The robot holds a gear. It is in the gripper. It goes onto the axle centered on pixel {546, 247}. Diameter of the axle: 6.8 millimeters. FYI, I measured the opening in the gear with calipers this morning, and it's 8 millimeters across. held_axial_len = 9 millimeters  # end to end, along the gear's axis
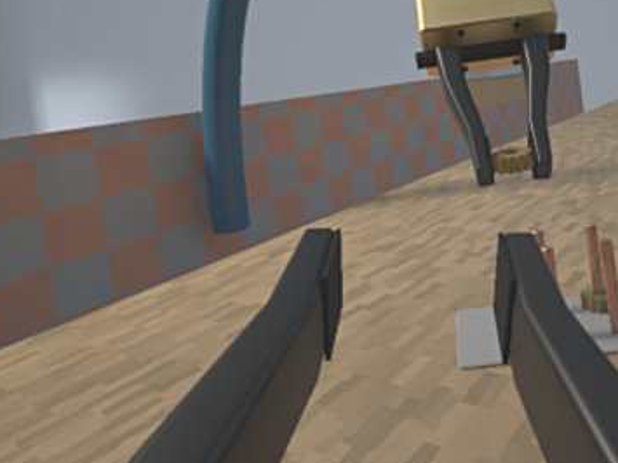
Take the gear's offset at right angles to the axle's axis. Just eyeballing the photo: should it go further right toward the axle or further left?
It should go further right.
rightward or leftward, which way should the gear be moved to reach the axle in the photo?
rightward
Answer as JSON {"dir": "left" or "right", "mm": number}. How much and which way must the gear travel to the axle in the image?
{"dir": "right", "mm": 12}
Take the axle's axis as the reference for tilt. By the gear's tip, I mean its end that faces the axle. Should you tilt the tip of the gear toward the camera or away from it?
toward
